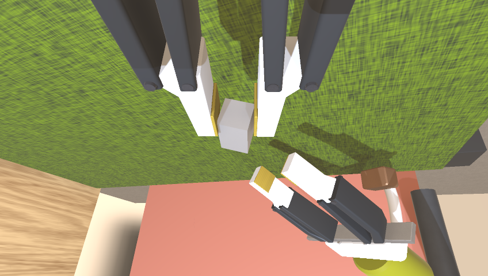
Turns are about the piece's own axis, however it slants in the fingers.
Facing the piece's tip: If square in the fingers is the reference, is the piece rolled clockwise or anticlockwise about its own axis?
Anticlockwise
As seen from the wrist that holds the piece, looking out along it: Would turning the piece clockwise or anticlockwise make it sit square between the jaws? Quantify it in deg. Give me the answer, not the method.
14 degrees anticlockwise
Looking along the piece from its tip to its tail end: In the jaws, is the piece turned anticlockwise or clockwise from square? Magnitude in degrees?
14 degrees anticlockwise
